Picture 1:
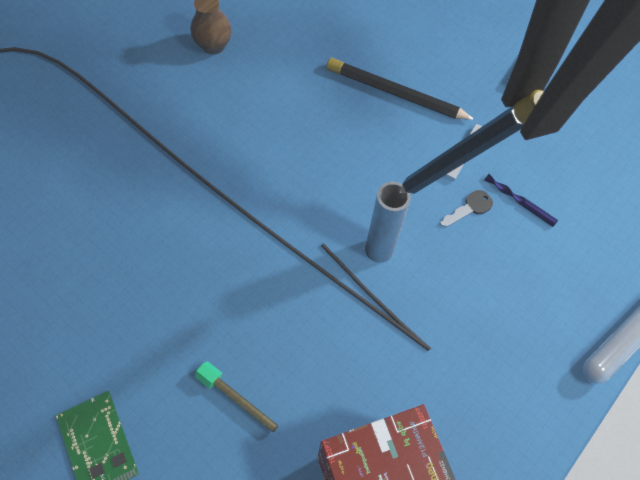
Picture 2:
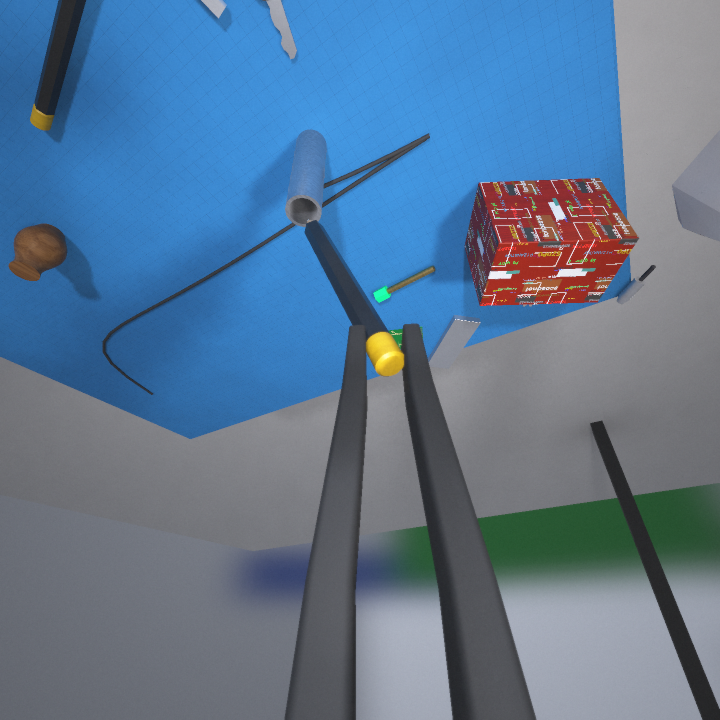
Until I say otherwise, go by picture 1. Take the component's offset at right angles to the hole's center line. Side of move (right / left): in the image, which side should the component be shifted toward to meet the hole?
Left
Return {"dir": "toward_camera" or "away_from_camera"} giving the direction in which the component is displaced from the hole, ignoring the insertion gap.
{"dir": "toward_camera"}
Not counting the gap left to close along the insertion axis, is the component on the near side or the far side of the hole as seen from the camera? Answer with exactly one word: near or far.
near
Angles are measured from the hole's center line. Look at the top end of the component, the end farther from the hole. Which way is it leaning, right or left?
Right
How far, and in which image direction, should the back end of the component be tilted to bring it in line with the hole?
20.5° to the left
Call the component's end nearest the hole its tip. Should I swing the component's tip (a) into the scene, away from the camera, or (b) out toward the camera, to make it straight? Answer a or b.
b
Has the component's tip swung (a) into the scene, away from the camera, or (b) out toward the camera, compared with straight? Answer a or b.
a
